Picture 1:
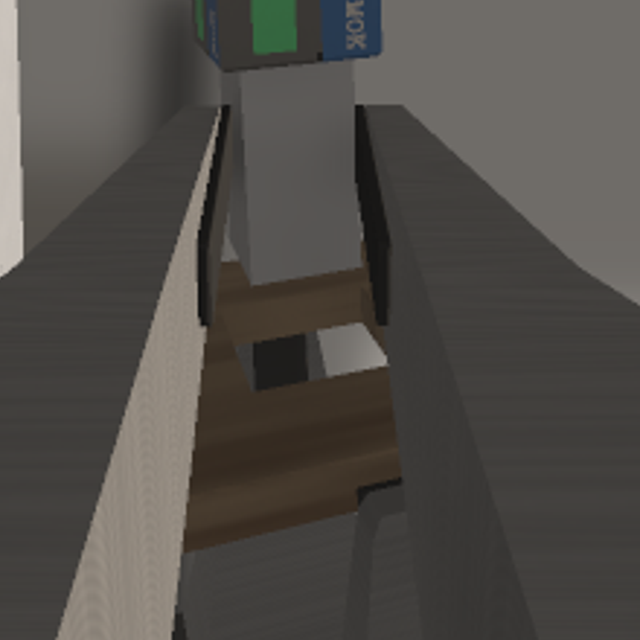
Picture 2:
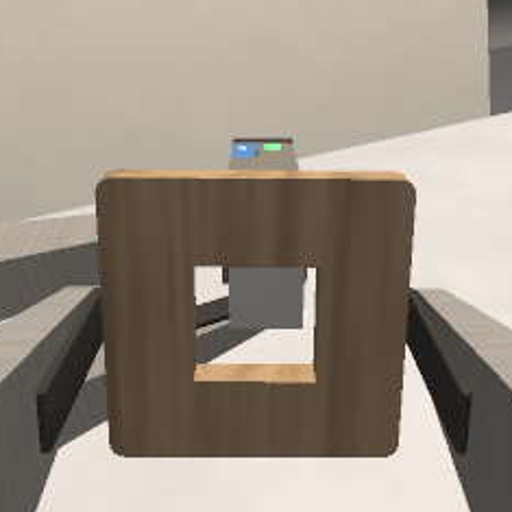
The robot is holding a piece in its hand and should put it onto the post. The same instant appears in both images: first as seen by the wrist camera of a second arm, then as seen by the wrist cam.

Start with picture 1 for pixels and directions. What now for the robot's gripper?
It's lined up and straight, so guide it straight on.
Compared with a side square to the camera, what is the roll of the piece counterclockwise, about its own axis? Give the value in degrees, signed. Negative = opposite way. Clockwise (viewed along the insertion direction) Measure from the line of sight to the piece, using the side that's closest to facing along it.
-15
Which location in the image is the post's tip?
[292, 253]
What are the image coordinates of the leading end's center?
[312, 332]
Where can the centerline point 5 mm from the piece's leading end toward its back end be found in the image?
[313, 368]
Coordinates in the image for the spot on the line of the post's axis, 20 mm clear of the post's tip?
[299, 395]
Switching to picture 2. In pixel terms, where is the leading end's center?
[255, 310]
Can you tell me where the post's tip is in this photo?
[266, 294]
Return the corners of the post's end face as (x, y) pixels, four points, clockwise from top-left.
[229, 259], [304, 259], [302, 328], [229, 328]
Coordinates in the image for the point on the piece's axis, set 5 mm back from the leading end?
[255, 323]
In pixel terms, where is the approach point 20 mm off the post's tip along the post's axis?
[268, 346]
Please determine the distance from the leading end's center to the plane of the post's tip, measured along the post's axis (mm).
10.3 mm
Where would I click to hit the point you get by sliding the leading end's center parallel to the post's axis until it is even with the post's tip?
[255, 286]
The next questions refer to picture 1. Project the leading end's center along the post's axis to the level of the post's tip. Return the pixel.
[308, 257]
